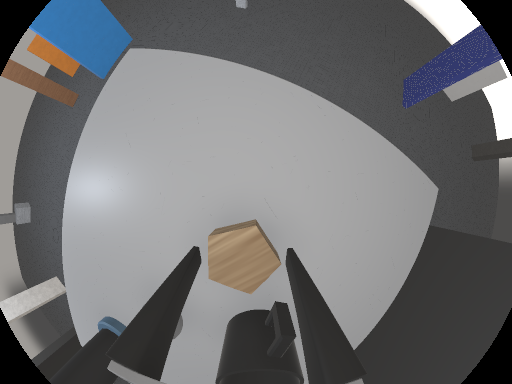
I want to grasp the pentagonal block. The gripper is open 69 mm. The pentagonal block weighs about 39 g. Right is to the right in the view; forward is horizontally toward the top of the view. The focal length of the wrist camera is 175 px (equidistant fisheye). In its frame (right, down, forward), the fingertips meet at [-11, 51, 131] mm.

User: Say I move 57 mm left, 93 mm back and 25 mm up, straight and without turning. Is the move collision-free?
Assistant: No
